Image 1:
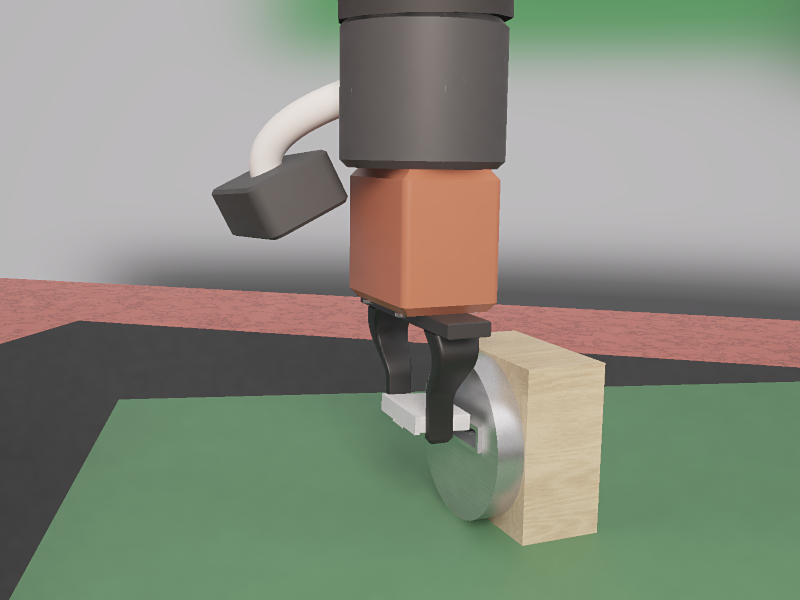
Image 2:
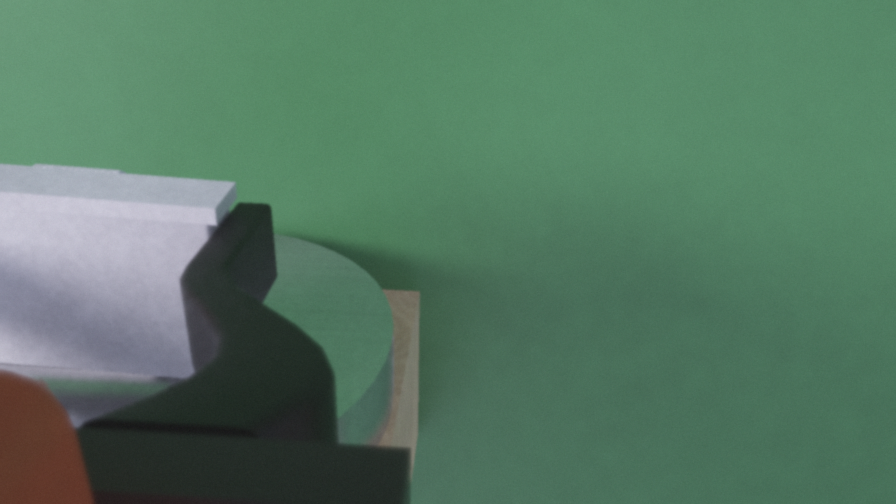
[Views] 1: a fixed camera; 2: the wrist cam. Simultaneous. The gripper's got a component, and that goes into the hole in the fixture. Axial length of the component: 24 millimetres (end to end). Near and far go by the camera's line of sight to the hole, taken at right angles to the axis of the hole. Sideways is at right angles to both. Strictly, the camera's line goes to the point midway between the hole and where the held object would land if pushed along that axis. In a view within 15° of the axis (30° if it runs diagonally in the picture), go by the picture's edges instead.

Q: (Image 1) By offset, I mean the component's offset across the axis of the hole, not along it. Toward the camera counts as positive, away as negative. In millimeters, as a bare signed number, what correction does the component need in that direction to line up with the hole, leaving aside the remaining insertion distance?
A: -2
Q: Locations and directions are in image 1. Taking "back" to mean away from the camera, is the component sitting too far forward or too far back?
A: too far forward
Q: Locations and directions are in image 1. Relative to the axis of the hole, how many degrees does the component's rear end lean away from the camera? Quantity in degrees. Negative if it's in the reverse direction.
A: 1
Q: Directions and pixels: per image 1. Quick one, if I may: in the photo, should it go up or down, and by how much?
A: Down, 7 mm
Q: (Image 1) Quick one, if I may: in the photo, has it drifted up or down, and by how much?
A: Up, 7 mm
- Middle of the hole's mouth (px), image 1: x=455, y=427
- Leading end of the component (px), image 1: x=451, y=410
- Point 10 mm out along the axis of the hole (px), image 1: x=433, y=429
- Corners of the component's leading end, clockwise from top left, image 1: x=434, y=392, x=470, y=414, x=469, y=430, x=433, y=406
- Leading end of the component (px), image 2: x=95, y=354
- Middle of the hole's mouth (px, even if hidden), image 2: x=124, y=335
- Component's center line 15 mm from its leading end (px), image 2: x=73, y=253
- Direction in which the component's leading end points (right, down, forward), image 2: [-0.06, 0.88, 0.48]
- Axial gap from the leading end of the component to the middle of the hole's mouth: 2 mm
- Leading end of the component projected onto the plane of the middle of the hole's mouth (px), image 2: x=98, y=367
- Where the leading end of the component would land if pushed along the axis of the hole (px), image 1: x=455, y=410
